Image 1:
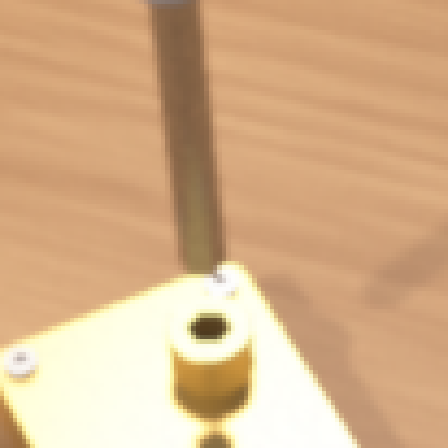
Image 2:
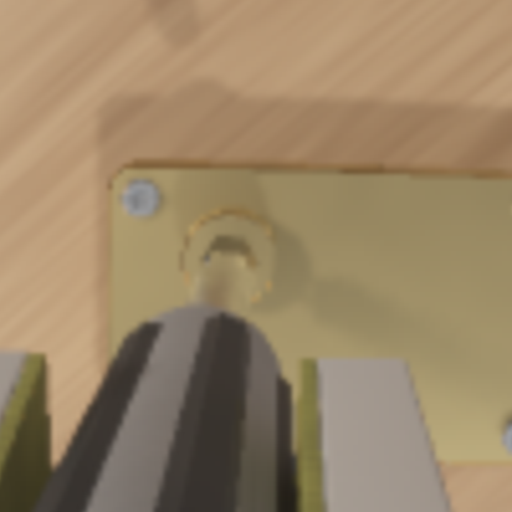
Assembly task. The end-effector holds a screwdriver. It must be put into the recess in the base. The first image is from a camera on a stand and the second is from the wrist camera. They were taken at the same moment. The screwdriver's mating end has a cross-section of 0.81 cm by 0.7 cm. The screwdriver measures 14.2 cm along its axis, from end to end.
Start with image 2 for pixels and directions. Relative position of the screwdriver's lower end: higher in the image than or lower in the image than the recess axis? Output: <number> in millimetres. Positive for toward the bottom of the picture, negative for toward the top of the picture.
-0.2
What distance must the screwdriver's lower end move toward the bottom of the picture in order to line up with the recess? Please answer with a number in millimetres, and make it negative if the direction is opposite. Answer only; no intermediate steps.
0.2
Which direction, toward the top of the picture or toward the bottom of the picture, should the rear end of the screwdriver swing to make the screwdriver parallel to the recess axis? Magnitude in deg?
0°
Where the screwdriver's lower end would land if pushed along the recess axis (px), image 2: [229, 259]
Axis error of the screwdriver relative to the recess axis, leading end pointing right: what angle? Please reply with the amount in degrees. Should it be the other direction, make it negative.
0
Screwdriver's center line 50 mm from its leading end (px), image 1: [180, 54]
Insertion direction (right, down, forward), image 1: [0.03, 0.64, 0.76]
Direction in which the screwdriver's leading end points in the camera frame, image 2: [-0.06, -0.25, 0.97]
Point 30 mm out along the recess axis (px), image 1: [196, 210]
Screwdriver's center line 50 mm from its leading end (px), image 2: [208, 347]
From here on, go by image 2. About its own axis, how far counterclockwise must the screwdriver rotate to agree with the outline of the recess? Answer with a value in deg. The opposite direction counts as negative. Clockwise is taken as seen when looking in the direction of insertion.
0
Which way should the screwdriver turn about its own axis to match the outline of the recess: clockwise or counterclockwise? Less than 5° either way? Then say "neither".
neither
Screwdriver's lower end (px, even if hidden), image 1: [203, 264]
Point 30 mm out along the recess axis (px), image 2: [221, 292]
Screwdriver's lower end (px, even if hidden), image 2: [225, 275]
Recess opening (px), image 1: [209, 327]
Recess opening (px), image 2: [229, 261]
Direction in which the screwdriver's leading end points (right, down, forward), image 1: [0.04, 0.64, 0.76]
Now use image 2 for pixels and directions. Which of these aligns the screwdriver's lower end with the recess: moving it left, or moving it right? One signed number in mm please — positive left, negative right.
0.0
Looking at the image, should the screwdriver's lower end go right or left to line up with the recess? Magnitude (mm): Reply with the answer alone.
0.0 mm
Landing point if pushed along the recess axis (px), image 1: [210, 326]
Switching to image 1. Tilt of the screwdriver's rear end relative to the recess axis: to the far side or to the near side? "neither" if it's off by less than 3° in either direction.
neither
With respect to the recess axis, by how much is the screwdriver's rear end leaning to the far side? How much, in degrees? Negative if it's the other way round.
0
